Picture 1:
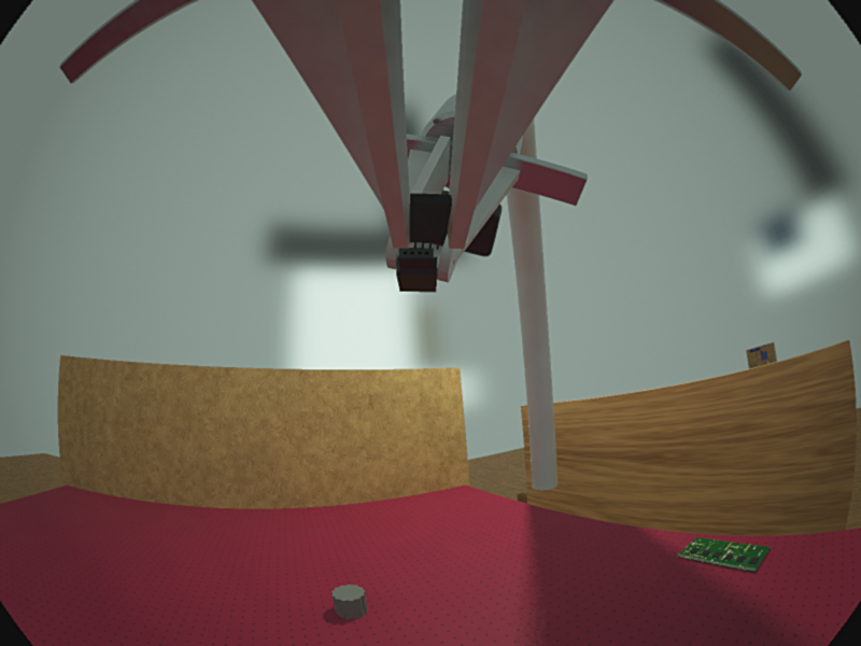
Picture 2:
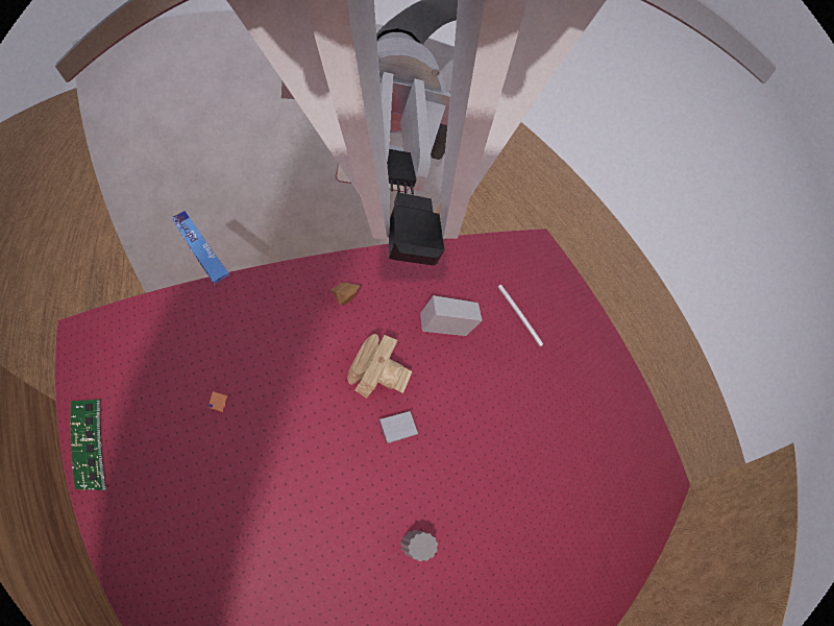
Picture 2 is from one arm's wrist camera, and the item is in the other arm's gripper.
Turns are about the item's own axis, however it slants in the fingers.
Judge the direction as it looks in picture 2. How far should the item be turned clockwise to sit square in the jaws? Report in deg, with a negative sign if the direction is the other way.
0.1
